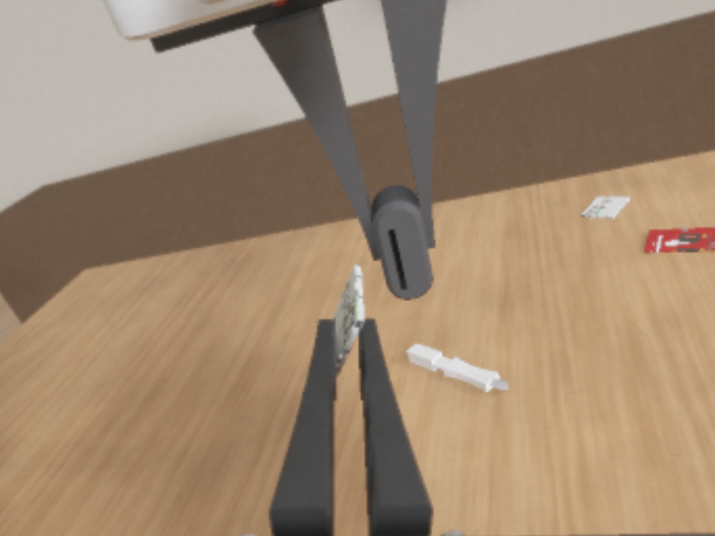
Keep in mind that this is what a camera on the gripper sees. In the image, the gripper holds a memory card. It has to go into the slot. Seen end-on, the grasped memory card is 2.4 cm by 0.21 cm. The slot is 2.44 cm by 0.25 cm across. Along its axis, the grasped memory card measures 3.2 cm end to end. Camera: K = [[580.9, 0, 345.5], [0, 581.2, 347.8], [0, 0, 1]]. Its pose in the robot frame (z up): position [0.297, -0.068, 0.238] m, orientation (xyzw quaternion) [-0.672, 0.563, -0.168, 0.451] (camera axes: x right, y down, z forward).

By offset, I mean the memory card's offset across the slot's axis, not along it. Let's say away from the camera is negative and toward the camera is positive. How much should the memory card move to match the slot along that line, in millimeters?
+5 mm
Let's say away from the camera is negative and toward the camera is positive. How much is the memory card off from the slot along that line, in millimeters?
-5 mm
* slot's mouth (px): (397,260)
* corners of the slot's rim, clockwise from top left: (387,230), (394,228), (407,289), (401,290)
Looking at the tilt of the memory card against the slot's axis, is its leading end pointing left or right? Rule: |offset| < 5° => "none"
none
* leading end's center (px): (345,294)
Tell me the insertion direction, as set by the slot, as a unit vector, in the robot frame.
[0.95, 0.30, 0.05]
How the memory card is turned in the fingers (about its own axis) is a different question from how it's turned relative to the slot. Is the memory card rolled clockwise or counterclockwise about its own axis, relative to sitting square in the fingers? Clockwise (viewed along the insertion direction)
clockwise
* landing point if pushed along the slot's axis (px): (345,277)
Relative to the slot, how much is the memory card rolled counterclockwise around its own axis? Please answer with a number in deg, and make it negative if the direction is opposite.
-34
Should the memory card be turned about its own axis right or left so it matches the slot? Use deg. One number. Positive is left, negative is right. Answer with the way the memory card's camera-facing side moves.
+34
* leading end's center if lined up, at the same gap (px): (399,277)
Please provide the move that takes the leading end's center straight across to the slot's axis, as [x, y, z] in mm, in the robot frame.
[5.7, -18.5, 1.3]
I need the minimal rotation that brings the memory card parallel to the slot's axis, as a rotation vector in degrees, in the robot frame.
[0, 0, -1]
